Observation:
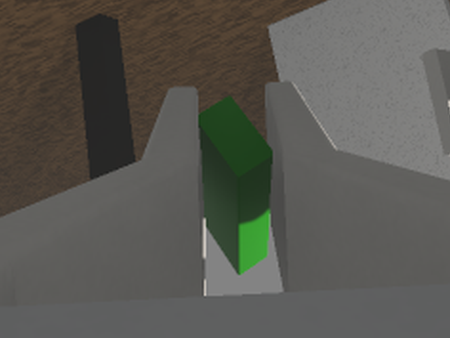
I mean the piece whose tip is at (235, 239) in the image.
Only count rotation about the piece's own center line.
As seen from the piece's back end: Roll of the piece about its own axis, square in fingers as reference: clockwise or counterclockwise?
counterclockwise

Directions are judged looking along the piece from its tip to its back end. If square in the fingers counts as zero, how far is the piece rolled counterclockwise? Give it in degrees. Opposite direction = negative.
-30.9
